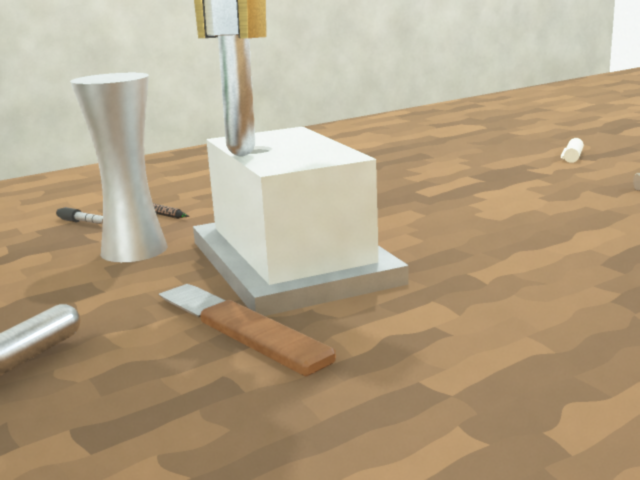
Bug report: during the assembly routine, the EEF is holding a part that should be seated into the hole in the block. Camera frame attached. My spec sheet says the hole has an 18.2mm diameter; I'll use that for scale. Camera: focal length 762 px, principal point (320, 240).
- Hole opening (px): (255, 149)
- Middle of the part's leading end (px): (241, 155)
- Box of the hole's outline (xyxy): [240, 146, 269, 153]
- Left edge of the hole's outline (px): (240, 151)
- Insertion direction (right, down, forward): [0.05, 0.94, 0.34]
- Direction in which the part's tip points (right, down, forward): [0.03, 0.95, 0.30]
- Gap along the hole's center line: 1 mm
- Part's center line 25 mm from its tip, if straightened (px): (237, 114)
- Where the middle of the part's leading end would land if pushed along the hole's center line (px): (241, 156)
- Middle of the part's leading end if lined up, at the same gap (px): (255, 149)

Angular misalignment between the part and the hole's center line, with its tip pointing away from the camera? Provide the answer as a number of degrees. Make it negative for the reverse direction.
-2

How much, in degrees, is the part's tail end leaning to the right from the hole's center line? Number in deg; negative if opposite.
+1

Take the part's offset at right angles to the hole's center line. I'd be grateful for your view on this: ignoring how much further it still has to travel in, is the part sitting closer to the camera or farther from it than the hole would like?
closer
